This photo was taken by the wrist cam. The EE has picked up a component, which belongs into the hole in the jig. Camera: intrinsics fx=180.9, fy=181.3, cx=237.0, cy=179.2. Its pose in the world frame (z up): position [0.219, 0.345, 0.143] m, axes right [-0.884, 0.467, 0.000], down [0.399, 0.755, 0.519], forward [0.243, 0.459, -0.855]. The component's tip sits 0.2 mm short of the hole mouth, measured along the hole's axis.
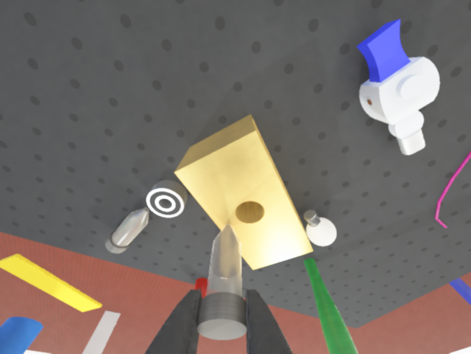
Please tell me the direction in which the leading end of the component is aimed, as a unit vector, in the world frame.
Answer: [0.00, 0.00, -1.00]
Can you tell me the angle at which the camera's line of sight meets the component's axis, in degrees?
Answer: 46
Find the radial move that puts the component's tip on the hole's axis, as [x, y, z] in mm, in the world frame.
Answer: [-20.1, -3.7, 0.0]
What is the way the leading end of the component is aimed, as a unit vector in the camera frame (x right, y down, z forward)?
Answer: [0.00, -0.52, 0.85]
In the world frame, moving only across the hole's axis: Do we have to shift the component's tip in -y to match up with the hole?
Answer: yes
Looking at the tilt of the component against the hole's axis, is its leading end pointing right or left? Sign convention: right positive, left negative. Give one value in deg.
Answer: 0
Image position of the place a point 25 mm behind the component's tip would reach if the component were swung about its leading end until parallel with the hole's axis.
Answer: (226, 254)
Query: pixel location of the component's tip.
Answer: (228, 225)
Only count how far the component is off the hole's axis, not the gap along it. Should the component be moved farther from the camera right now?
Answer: No
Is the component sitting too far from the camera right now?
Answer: Yes
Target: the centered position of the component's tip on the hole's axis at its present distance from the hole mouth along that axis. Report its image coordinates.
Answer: (249, 212)
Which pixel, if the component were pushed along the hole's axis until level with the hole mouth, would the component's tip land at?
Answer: (228, 225)
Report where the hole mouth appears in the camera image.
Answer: (249, 212)
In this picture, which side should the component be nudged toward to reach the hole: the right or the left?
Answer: It should be nudged toward the right.
